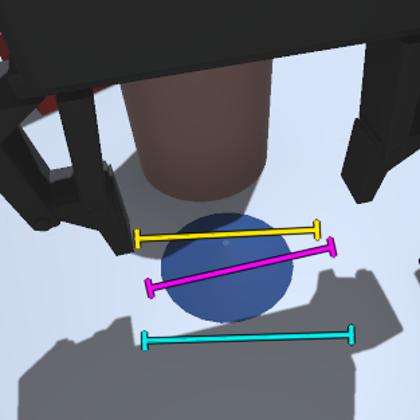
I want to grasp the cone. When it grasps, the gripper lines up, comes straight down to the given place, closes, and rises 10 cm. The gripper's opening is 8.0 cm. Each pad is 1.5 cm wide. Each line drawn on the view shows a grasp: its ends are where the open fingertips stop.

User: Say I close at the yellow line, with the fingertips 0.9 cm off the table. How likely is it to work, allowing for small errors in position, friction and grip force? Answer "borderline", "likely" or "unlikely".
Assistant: unlikely
